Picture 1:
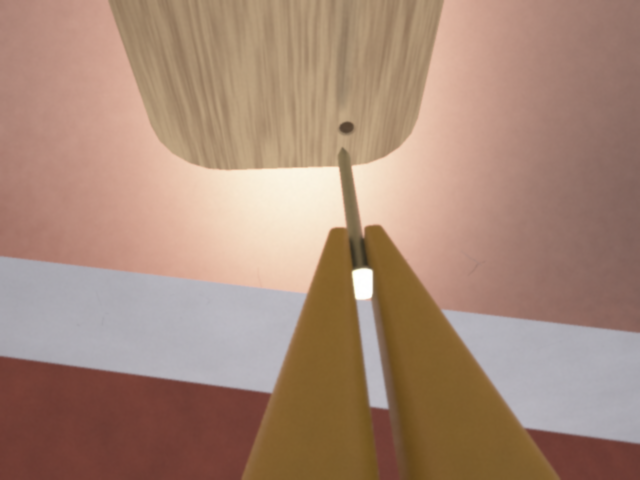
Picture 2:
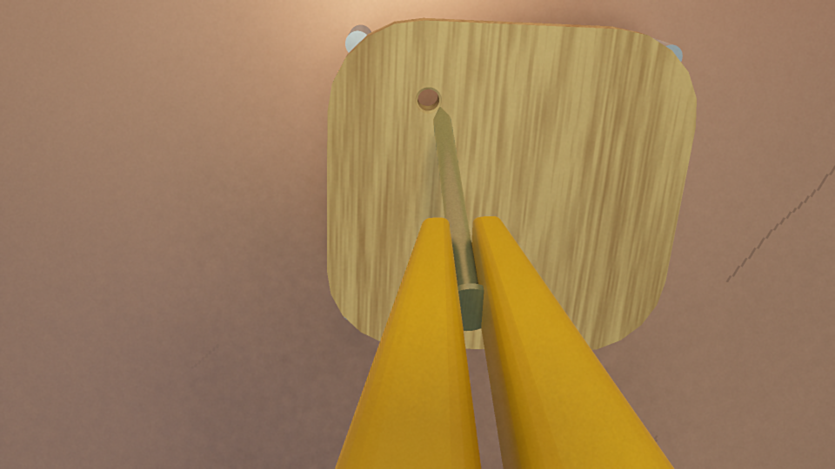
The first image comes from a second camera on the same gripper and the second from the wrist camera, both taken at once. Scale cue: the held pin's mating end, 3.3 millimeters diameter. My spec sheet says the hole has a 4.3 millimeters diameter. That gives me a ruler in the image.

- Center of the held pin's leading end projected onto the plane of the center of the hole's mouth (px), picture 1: [340, 129]
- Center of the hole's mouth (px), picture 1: [346, 128]
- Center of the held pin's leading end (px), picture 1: [342, 147]

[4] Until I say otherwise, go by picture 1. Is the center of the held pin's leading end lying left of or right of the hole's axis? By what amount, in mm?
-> 2 mm left

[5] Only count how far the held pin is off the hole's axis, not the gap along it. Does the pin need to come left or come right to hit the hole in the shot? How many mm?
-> Right, 2 mm
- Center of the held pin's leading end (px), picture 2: [440, 108]

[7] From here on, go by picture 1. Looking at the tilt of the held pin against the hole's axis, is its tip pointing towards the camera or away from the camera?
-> Away

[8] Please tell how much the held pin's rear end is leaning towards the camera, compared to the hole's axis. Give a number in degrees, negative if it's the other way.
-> 16.2
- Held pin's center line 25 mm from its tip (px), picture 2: [450, 182]
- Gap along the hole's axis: 8 mm
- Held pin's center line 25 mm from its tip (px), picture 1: [349, 197]
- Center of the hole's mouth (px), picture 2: [428, 100]
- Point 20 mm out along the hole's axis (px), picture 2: [433, 123]
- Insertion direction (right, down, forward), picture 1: [-0.06, -0.81, 0.59]
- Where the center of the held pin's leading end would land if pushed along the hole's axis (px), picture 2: [438, 100]
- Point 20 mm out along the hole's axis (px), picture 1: [353, 180]
